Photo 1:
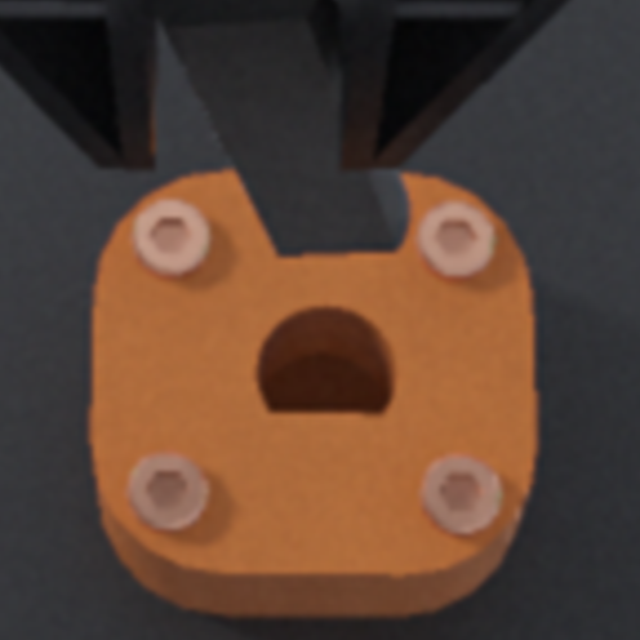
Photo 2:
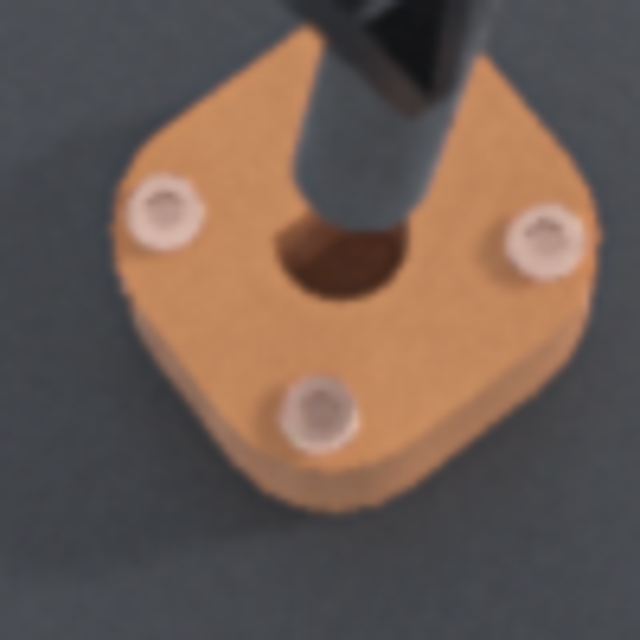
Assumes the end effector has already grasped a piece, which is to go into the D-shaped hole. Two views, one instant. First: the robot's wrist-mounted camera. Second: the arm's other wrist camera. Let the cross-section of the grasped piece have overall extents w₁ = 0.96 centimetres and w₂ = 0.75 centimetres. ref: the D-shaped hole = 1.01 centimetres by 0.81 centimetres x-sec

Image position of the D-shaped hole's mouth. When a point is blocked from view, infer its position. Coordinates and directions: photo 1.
(326, 373)

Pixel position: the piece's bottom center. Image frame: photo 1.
(338, 214)

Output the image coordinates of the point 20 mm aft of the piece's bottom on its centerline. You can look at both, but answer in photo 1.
(292, 108)

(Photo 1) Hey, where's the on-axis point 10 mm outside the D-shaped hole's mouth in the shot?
(330, 333)

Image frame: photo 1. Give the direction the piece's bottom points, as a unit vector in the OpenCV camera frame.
[0.19, 0.40, 0.90]

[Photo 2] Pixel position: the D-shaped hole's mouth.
(341, 235)

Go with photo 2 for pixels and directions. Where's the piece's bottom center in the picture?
(361, 163)

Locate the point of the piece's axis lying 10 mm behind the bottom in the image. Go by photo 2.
(381, 102)

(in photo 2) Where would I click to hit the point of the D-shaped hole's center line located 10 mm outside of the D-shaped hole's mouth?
(338, 195)

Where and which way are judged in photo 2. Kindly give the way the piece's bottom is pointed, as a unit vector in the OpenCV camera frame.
[-0.12, 0.48, 0.87]

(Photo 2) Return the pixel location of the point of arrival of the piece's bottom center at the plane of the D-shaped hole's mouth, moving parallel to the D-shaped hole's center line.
(367, 271)

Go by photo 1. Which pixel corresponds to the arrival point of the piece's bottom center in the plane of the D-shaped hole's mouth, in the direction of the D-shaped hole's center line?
(328, 328)

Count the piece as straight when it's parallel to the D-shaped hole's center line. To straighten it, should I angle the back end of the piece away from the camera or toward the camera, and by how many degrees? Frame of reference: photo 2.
Toward the camera, 5 degrees

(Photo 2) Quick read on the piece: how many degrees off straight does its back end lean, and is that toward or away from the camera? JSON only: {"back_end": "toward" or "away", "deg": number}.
{"back_end": "away", "deg": 5}

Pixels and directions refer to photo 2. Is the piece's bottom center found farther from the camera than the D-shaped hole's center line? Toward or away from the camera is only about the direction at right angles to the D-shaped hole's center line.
no

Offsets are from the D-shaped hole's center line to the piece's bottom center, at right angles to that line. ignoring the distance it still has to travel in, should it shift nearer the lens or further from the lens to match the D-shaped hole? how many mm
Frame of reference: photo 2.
further from the lens, 3 mm

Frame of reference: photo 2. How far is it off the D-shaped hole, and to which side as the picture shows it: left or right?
2 mm to the right

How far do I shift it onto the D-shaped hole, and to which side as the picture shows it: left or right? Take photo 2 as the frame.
2 mm to the left

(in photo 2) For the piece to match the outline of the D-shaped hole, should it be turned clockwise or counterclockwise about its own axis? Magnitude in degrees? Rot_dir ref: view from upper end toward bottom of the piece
0°

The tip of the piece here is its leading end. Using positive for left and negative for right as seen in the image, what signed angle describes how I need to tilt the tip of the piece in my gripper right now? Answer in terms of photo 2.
-8°

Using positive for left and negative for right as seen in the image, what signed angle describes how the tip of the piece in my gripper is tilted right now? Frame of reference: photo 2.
8°

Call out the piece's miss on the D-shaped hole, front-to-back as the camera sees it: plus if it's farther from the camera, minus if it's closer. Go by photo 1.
+3 mm
